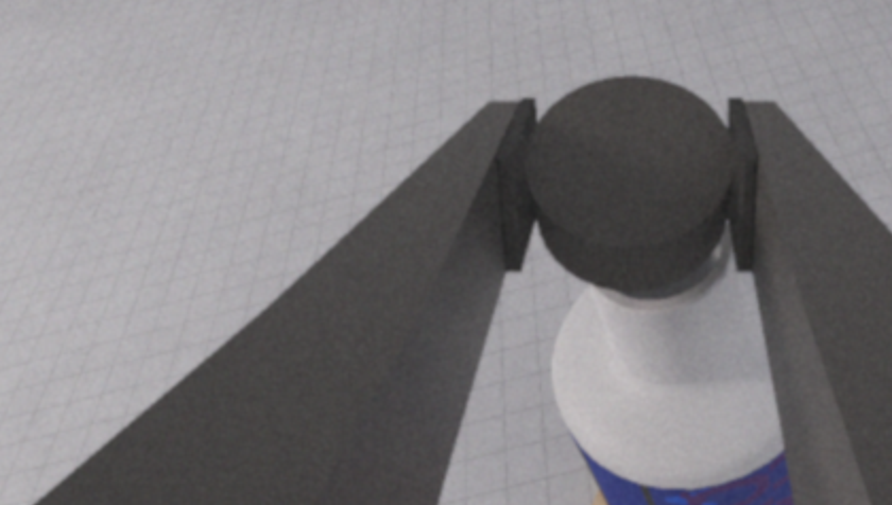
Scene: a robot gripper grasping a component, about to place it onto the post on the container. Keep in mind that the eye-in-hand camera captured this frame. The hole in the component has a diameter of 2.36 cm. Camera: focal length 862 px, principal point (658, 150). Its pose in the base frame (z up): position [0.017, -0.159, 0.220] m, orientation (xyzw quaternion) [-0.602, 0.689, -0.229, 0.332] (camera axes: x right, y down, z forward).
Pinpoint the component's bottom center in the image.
(632, 205)
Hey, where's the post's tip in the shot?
(658, 248)
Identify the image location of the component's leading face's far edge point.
(613, 131)
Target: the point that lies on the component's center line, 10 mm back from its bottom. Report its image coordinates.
(630, 166)
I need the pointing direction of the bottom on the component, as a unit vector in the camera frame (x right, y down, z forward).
[0.00, 0.58, 0.81]
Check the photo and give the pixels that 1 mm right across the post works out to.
6.7
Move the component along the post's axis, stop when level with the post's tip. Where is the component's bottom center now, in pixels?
(645, 248)
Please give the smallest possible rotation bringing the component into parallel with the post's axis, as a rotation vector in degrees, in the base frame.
[-10, 12, 0]
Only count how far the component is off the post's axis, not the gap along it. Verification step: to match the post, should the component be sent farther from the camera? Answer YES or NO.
NO
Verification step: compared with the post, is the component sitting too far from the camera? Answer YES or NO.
YES
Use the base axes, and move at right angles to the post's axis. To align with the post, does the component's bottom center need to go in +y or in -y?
-y
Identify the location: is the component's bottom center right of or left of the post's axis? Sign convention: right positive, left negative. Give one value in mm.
-1.9
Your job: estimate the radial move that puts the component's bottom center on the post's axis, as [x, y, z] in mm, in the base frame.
[-0.5, -2.0, 0.0]
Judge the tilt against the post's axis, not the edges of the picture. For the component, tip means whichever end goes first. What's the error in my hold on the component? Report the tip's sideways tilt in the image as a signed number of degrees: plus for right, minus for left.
-8°
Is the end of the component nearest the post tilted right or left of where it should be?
left
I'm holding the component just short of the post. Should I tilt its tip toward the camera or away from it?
Toward the camera.
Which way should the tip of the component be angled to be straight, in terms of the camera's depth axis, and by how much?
Toward the camera, 13°
